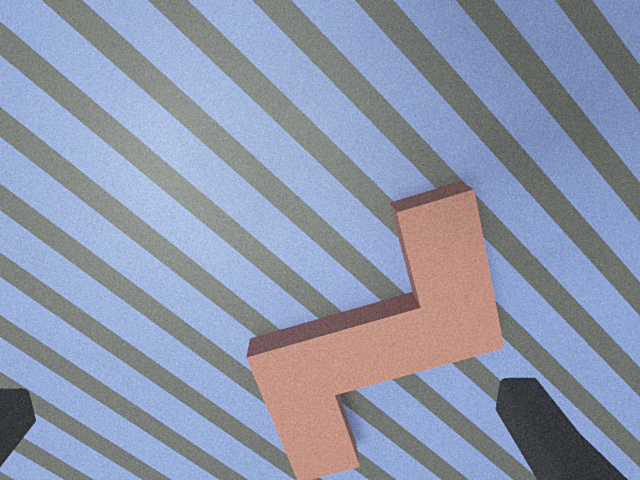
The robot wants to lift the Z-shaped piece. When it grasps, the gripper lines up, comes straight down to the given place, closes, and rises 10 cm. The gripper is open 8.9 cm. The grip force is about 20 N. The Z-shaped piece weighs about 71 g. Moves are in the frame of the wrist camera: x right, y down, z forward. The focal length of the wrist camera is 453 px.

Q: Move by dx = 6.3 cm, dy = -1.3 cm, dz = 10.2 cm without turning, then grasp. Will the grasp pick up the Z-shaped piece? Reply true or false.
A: true

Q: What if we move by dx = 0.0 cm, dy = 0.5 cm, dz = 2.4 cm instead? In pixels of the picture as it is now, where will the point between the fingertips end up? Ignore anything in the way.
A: (280, 386)

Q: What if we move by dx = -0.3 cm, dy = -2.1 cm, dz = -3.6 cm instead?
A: (206, 329)
